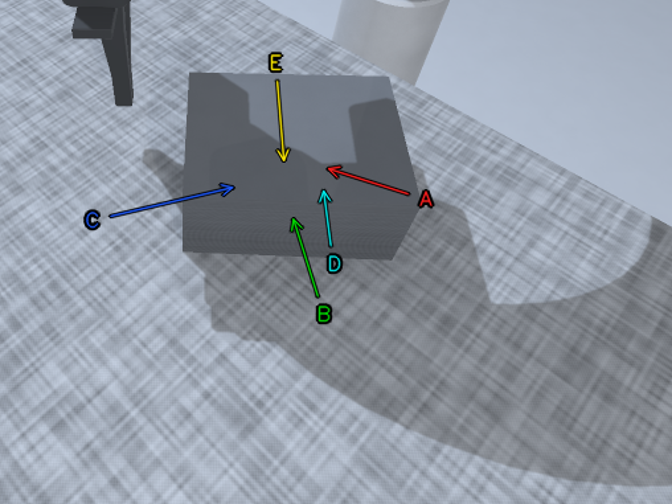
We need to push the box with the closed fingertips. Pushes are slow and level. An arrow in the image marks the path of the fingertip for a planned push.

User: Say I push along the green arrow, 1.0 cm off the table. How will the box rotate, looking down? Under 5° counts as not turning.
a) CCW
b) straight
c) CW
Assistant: b
